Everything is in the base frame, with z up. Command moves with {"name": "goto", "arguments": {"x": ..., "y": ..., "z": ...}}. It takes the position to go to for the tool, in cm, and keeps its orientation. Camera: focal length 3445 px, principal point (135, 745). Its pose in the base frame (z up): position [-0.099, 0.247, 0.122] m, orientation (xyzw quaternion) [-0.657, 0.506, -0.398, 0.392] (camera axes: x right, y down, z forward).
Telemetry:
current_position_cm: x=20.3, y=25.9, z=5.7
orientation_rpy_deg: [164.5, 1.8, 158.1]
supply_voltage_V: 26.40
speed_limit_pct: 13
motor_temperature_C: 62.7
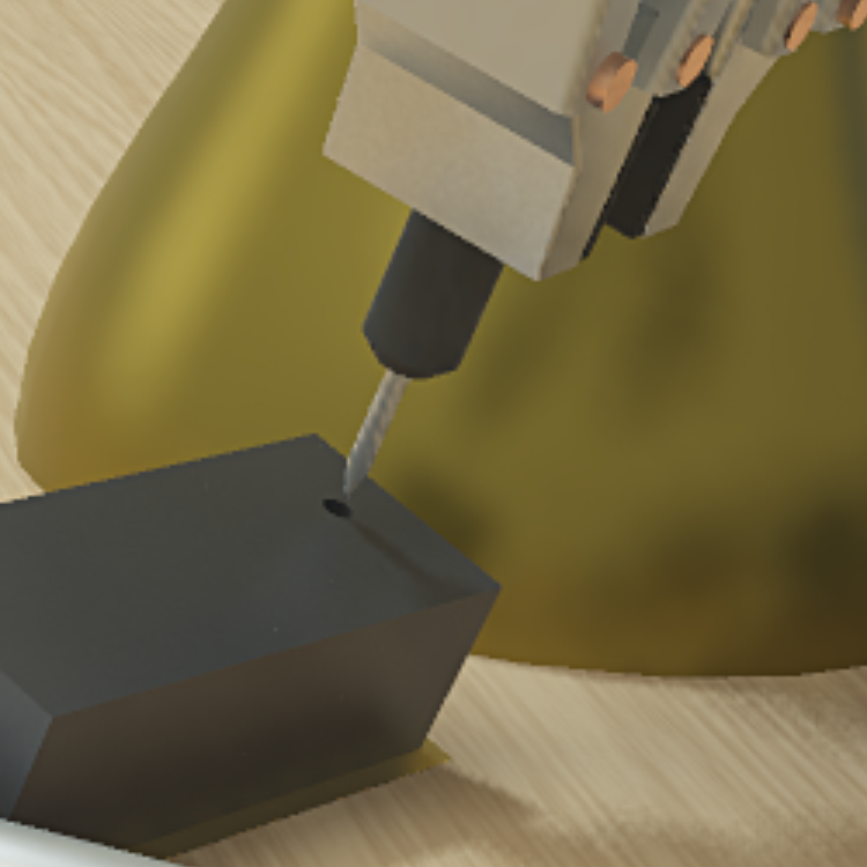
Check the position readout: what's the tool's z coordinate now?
5.7

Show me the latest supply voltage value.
26.40 V

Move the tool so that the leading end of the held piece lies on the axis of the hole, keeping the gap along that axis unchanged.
{"name": "goto", "arguments": {"x": 20.3, "y": 25.9, "z": 5.7}}
